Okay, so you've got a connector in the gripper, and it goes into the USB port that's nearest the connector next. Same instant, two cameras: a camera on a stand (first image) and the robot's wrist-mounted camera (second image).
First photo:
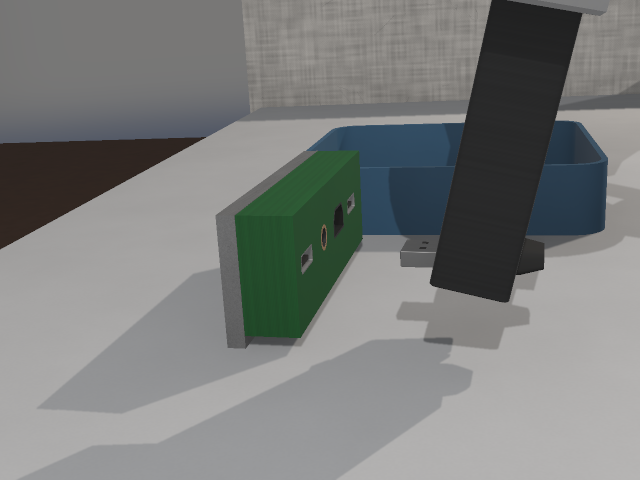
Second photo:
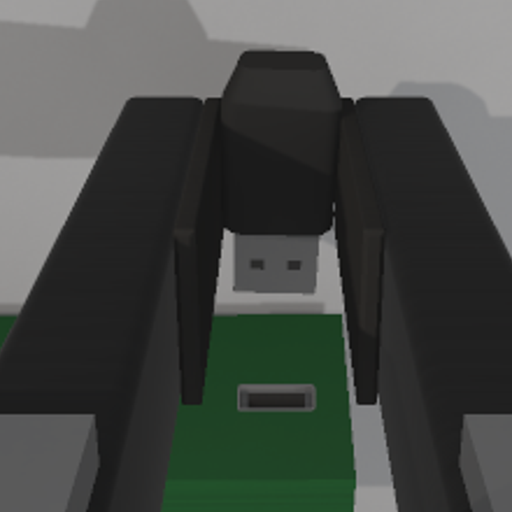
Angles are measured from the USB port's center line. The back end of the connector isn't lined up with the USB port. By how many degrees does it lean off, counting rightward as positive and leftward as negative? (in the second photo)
+2°
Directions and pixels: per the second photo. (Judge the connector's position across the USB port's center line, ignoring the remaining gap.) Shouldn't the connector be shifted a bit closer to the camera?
No
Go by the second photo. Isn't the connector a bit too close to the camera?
Yes
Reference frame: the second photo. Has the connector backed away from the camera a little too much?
No
